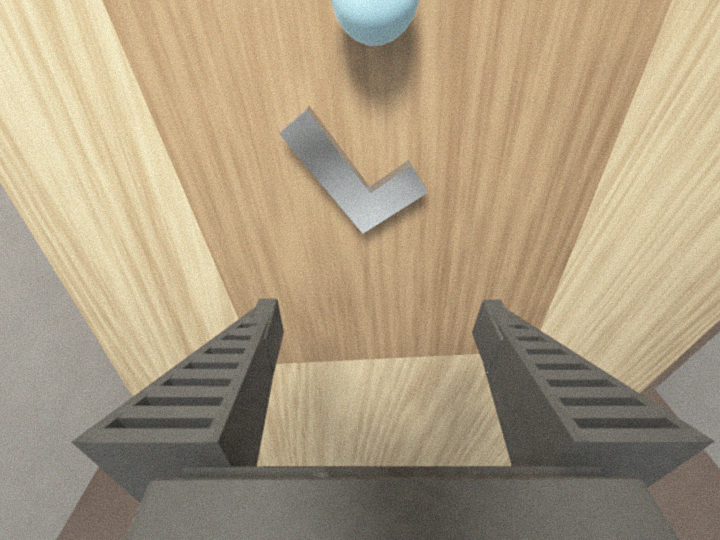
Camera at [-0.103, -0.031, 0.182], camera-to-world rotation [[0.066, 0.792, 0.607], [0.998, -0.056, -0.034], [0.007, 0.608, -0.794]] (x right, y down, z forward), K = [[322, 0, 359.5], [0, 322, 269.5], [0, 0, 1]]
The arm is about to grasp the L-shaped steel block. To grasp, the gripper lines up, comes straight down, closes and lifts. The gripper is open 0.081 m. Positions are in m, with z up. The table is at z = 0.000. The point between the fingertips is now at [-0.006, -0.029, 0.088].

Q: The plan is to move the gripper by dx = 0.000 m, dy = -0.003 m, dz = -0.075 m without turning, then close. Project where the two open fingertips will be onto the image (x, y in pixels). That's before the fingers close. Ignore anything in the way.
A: [300, 226] and [435, 227]

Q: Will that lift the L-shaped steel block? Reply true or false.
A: false
